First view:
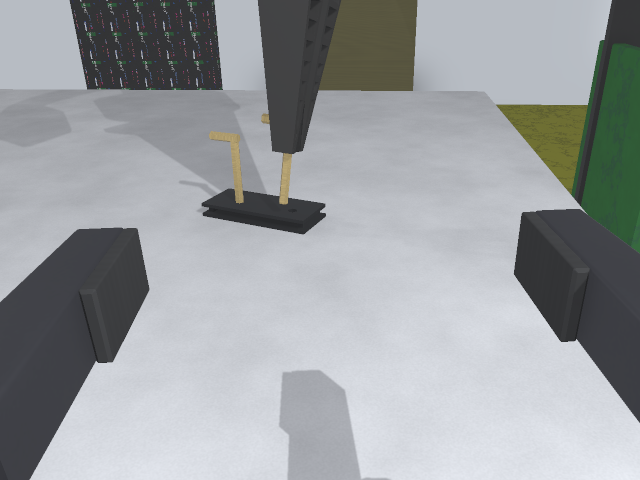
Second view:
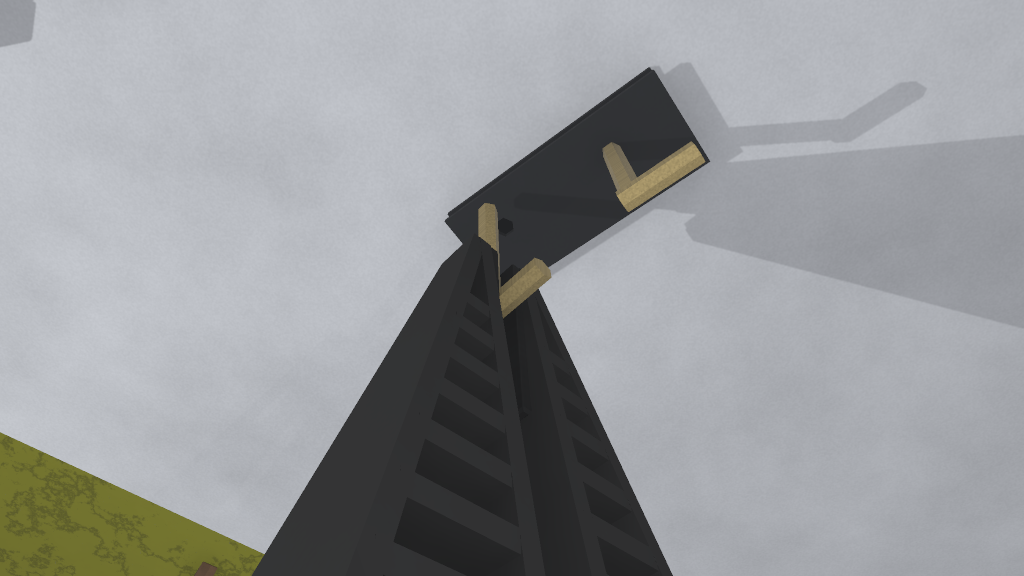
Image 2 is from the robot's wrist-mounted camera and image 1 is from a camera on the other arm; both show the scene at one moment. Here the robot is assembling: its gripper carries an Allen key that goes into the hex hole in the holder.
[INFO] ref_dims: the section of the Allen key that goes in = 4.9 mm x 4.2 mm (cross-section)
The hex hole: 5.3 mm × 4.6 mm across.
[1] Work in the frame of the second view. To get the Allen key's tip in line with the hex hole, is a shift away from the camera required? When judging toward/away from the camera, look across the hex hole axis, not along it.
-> Yes
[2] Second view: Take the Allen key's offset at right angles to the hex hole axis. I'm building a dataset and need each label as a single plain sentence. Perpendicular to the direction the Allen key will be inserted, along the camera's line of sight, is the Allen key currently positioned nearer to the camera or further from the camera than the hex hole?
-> It is positioned nearer to the camera.
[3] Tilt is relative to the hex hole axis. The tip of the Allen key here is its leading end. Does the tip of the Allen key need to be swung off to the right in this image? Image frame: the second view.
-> Yes.
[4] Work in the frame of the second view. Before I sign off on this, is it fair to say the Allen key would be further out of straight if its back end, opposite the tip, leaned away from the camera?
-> Yes
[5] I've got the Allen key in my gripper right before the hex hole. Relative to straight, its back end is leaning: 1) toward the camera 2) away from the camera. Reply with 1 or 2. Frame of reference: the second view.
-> 2
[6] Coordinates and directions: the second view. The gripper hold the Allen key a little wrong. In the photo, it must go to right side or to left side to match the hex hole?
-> Right side
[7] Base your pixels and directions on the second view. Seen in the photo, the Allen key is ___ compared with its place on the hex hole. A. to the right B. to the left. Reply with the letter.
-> B
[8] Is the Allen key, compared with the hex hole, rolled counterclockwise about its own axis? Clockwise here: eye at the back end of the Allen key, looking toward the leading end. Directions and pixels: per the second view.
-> Yes
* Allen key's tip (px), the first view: [283, 203]
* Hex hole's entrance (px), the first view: [292, 210]
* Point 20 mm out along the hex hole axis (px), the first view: [290, 175]
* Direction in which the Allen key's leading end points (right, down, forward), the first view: [-0.11, 0.95, 0.29]
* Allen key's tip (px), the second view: [488, 210]
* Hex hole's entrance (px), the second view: [504, 227]
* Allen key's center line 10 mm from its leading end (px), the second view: [488, 230]
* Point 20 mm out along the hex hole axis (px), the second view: [500, 256]
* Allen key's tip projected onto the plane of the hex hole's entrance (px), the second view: [489, 202]
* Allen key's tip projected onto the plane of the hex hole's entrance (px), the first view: [283, 215]
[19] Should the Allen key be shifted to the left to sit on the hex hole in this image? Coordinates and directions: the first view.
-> No
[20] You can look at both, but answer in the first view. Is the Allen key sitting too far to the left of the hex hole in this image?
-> Yes
